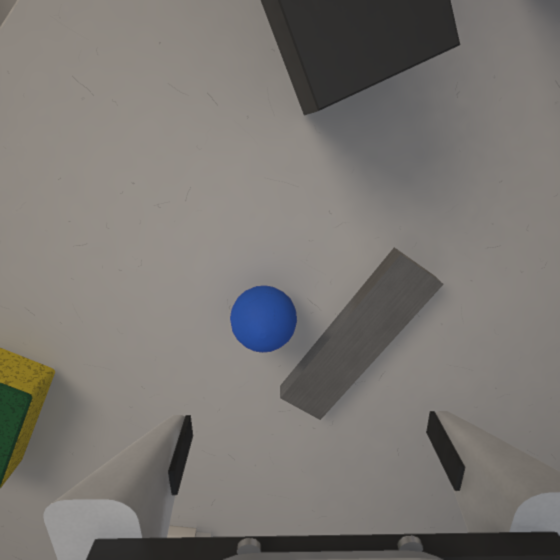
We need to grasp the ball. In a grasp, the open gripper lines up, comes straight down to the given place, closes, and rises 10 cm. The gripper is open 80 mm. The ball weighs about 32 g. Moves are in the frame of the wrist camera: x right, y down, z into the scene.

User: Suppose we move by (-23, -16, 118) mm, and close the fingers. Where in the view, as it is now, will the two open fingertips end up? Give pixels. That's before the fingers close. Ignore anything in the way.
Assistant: (198, 331) and (322, 329)

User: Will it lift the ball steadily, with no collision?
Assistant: No

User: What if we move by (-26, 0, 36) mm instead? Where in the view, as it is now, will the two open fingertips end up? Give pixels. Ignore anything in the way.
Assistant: (150, 393) and (335, 390)

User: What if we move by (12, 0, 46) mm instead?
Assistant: (242, 387) and (416, 384)

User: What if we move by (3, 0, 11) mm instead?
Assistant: (206, 413) and (423, 410)
